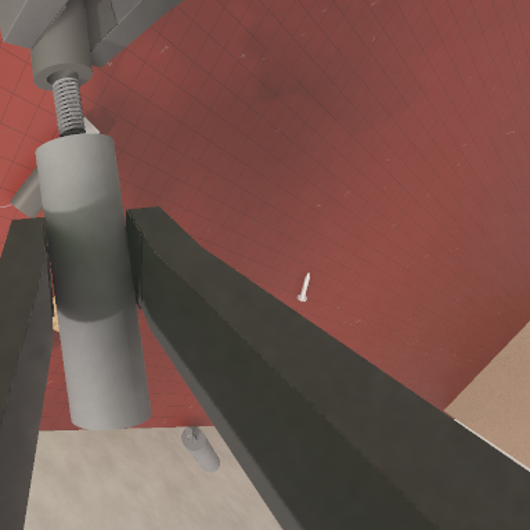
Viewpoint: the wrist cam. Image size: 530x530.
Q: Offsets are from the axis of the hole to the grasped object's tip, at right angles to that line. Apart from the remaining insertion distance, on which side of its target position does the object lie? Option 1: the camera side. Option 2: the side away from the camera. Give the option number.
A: 2

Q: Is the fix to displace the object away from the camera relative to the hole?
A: No

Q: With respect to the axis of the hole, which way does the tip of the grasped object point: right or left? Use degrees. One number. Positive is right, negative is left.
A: -2

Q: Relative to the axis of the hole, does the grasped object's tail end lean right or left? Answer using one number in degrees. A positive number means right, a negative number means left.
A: +2

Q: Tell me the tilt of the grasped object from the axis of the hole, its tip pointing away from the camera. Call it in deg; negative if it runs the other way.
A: +2

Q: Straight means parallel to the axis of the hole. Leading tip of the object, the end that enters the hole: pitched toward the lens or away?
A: Away
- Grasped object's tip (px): (65, 83)
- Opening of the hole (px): (62, 78)
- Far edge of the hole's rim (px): (63, 85)
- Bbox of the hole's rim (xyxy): [46, 70, 79, 85]
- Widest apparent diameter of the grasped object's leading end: 26 px
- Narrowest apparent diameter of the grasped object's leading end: 12 px
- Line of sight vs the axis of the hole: 65°
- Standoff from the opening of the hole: 0.3 mm
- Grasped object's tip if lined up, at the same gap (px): (63, 79)
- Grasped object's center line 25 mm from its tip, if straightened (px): (74, 167)
